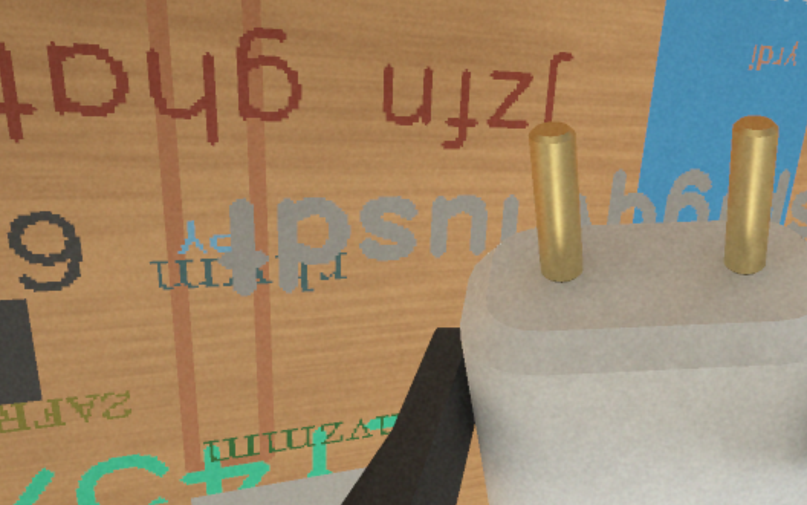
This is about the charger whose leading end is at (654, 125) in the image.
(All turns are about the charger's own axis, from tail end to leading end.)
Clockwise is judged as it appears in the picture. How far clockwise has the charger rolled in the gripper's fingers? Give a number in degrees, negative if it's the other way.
-5
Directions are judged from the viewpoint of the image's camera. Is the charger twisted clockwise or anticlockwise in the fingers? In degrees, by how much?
5° anticlockwise
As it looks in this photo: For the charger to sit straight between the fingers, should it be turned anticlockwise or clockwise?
clockwise
